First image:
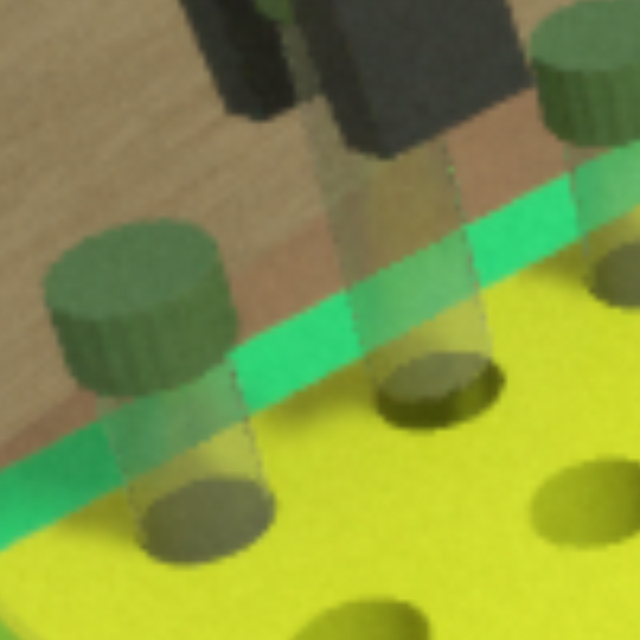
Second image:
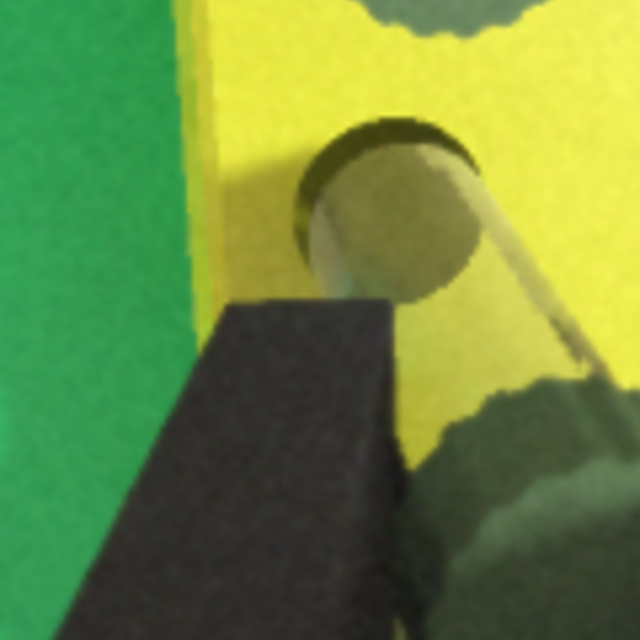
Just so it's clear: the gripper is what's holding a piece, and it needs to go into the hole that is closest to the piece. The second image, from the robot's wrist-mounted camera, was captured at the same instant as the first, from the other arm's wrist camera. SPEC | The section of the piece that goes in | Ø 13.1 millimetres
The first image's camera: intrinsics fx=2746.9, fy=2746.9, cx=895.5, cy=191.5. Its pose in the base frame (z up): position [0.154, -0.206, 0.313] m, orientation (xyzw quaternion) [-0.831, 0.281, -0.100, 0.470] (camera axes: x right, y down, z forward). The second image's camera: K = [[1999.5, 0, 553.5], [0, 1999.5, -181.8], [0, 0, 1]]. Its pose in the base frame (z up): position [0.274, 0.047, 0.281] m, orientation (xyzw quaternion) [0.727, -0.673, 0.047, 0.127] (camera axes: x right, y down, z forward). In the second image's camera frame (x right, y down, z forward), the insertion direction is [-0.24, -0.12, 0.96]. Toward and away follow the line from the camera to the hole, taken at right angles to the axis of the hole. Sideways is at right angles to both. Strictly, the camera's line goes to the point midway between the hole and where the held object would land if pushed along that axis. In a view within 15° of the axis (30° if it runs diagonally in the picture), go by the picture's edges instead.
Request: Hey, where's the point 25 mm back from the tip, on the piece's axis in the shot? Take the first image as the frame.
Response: (383, 165)
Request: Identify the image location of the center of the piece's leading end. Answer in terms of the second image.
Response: (401, 231)
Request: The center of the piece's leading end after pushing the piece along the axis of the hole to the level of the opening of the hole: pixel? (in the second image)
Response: (393, 216)
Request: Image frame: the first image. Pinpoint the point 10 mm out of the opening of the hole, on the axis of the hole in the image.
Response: (420, 312)
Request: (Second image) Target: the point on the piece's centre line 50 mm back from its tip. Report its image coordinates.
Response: (582, 586)
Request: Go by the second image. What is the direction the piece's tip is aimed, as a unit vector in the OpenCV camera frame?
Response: [-0.24, -0.12, 0.96]
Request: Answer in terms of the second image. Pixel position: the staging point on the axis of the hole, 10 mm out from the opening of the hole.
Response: (415, 259)
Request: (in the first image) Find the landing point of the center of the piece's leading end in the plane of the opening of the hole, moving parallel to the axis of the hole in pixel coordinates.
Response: (437, 392)
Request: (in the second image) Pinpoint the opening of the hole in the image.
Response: (391, 212)
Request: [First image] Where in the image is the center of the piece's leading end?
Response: (431, 367)
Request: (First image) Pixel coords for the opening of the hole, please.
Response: (439, 390)
